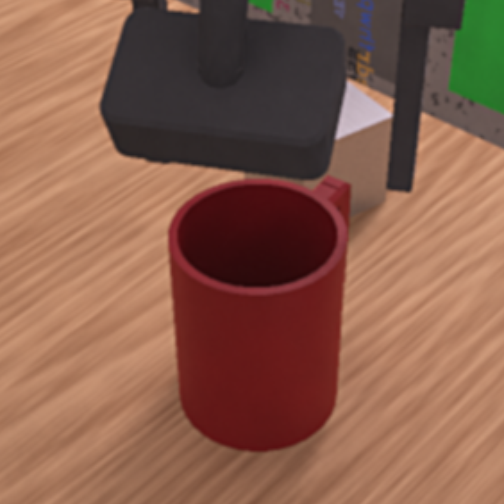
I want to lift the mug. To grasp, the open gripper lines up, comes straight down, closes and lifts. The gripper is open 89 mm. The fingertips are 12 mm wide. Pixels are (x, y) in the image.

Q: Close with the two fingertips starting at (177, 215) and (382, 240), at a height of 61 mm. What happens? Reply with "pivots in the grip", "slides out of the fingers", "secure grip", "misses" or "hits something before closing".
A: secure grip
